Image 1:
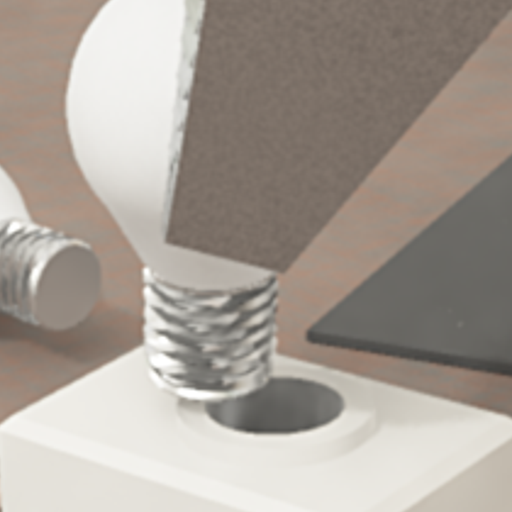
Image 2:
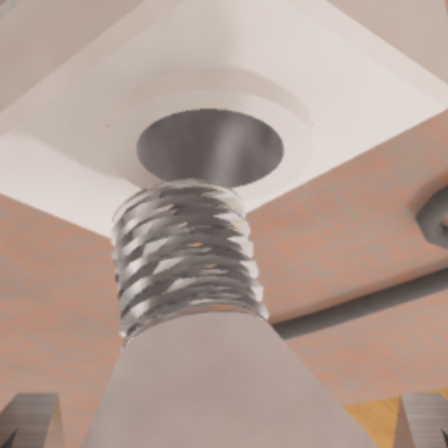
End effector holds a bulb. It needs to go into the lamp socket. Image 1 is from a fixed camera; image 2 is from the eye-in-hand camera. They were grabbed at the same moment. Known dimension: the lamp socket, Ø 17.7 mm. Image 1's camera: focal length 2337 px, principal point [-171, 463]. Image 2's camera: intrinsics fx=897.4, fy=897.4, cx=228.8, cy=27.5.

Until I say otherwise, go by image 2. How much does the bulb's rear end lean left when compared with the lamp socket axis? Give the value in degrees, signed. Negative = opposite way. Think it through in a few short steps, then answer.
Leading end at [177, 214]
20 mm back along its center line: [201, 374]
If it were straight, that would be at [170, 378]
The difference has a component of 30.8 px right
At about 9.23 px/mm, that's 30.8 / 9.23 = 3.3 mm
Its rear end leans asin(3.3 / 20) = 9° that way, so its leading end points left
=> -9
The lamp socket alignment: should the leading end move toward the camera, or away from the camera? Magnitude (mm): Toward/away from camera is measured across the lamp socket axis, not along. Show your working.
Image 2: leading end at [177, 214], lamp socket at [210, 151]
Image 1: leading end at [209, 367], lamp socket at [274, 405]
Let g be the gap along the axis, d the offset away from image 2's camera, and s the offset to the right in image 2
s ≈ -3.7 mm
In image 2 it looks 7.6 mm out along the axis: 0.84 g + 0.54 d + 0.01 s = 7.6
In image 1 it looks -8.2 mm across the axis (right is positive): -1.0 d + 0.08 s = -8.2
Solving: g = 4.0 mm, d = 7.9 mm
=> toward, 7.9 mm
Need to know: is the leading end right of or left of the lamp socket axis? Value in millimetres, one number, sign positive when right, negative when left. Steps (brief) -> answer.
Leading end at [177, 214], lamp socket at [210, 151]
Gap along the axis ≈ 4.0 mm
Pushed straight in, it lands at [178, 185]
Its miss has a component of 30.4 px left
Scale that way ≈ 8.15 px/mm
Offset = 30.4 / 8.15 = 3.7 mm
=> -3.7
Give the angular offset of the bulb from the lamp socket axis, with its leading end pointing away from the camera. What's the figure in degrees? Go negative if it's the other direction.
2
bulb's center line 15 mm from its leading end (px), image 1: [211, 268]
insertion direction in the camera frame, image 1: [0.10, 0.89, 0.44]
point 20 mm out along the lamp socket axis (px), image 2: [207, 313]
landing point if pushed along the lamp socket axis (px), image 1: [210, 396]
